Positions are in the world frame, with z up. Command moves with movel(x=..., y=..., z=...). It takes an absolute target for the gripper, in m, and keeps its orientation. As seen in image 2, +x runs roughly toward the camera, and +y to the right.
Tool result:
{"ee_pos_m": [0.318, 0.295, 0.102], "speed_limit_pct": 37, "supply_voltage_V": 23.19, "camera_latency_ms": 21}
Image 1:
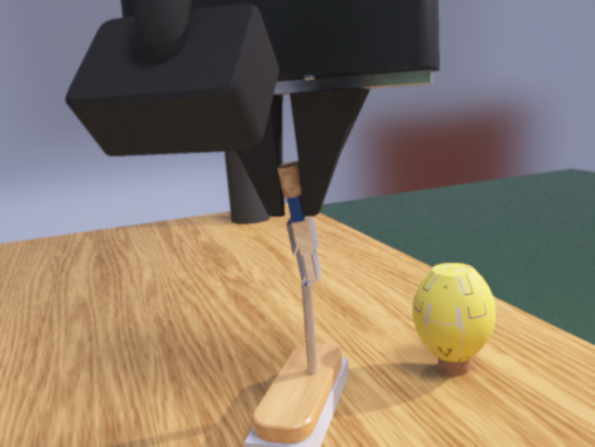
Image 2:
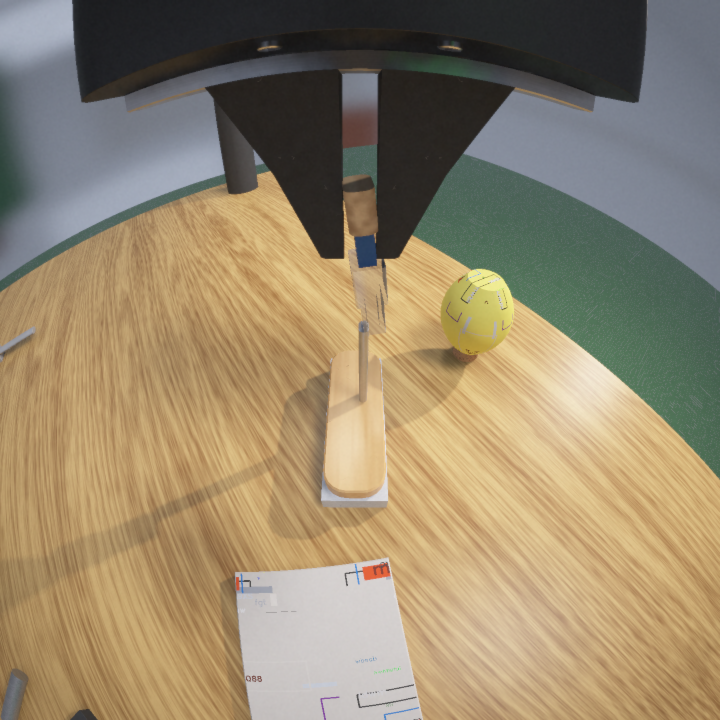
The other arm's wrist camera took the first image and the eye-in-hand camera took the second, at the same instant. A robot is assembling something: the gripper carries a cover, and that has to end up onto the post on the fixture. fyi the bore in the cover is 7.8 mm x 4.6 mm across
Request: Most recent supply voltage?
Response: 23.19 V

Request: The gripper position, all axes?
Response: [0.318, 0.295, 0.102]

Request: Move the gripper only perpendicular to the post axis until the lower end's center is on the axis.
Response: movel(x=0.316, y=0.291, z=0.102)

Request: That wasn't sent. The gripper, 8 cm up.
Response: movel(x=0.318, y=0.295, z=0.182)
